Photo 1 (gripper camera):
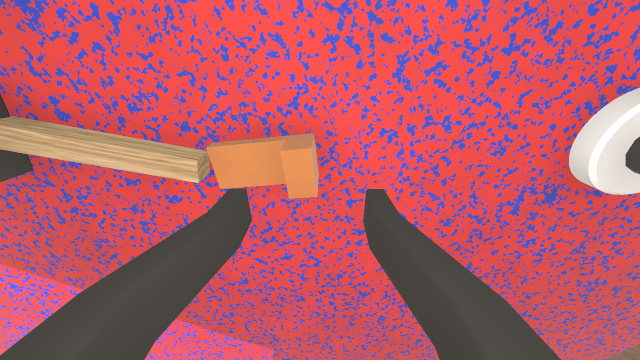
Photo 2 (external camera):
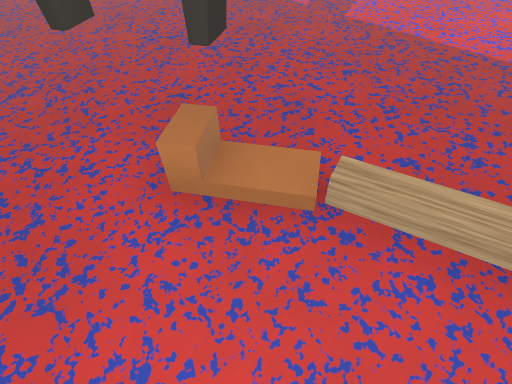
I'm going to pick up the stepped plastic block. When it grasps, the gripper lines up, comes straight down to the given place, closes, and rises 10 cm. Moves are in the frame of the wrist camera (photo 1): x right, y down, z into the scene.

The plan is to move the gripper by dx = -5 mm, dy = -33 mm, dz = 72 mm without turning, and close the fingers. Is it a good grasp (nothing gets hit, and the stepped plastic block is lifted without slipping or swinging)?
Yes

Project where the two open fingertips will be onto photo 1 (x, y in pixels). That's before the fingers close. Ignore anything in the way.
[270, 157] and [342, 157]

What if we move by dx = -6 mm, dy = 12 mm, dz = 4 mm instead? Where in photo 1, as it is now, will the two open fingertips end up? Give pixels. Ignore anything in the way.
[241, 227] and [352, 228]

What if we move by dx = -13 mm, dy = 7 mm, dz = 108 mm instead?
[269, 200] and [330, 201]

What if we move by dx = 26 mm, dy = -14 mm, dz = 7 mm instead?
[299, 179] and [408, 179]

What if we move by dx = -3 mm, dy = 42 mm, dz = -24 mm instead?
[224, 312] and [368, 315]

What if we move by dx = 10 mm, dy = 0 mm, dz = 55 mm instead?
[284, 197] and [363, 198]

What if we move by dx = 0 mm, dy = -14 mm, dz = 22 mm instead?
[260, 180] and [357, 181]

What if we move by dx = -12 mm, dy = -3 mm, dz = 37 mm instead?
[248, 196] and [335, 196]
